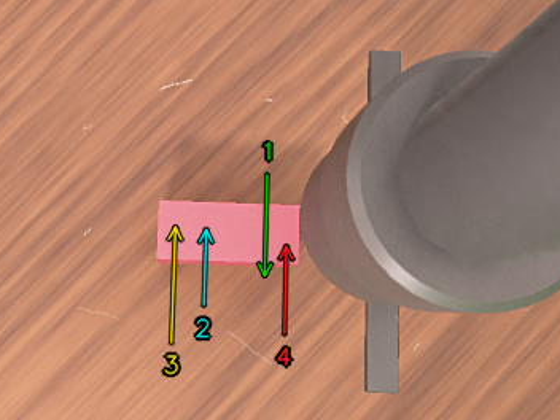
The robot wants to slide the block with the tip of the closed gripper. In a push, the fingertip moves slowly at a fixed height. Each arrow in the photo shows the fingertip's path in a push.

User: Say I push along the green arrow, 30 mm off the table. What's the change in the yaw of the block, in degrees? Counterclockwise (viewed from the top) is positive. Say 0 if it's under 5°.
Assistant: -51
